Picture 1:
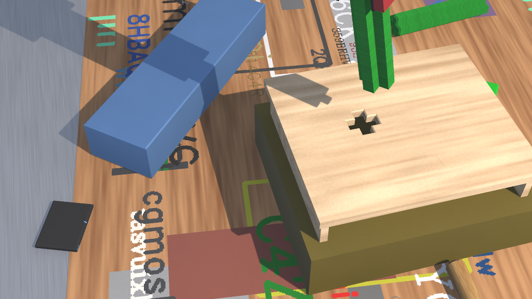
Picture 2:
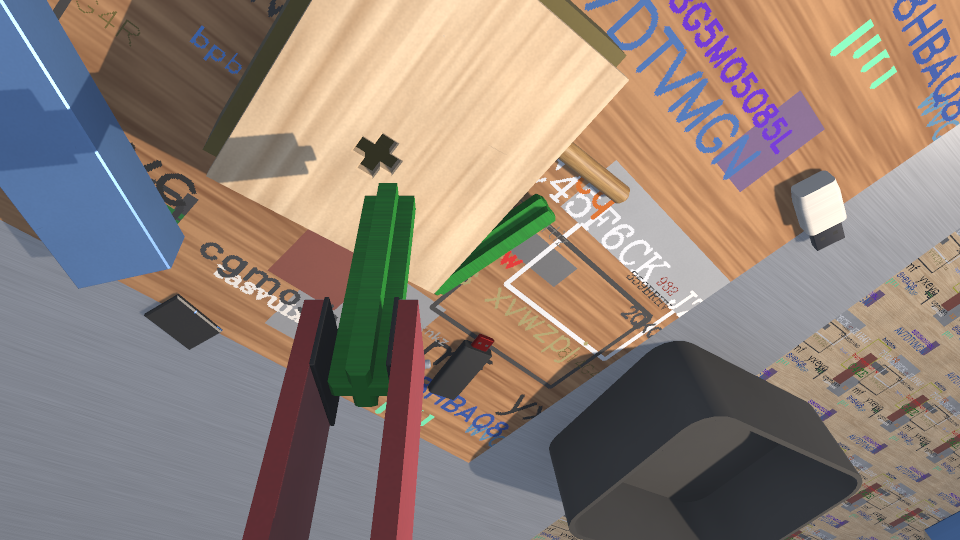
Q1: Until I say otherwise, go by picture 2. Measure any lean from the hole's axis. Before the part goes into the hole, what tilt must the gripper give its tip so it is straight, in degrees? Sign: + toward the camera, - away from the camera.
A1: -9°

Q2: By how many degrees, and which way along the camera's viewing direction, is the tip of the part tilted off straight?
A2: 9° toward the camera

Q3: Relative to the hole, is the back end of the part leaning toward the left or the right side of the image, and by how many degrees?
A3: Toward the left side, 6 degrees

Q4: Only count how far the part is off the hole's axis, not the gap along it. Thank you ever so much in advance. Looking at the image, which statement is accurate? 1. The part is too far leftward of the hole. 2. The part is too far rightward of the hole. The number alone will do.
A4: 2
